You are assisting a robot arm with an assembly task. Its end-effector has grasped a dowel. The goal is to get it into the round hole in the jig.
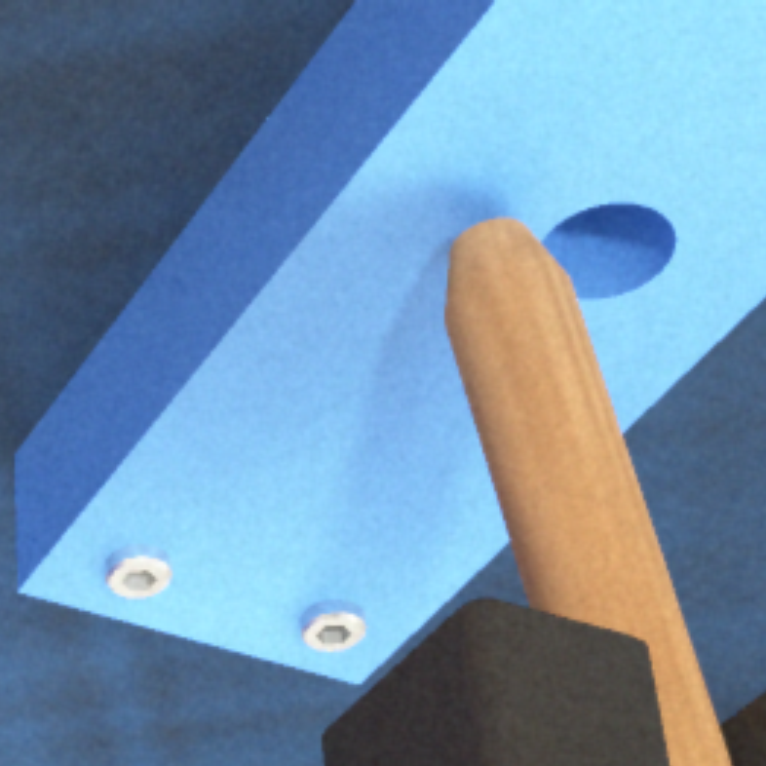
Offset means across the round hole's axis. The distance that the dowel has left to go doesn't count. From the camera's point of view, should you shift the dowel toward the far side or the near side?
The far side
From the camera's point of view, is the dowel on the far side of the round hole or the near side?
The near side
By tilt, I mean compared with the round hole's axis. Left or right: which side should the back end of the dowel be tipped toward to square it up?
Left
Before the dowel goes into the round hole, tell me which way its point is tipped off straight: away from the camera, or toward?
Toward
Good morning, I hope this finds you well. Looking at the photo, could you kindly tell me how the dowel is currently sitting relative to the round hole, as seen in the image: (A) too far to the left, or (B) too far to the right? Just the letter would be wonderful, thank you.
A
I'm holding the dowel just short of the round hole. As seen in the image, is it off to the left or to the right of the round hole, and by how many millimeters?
To the left, 6 mm
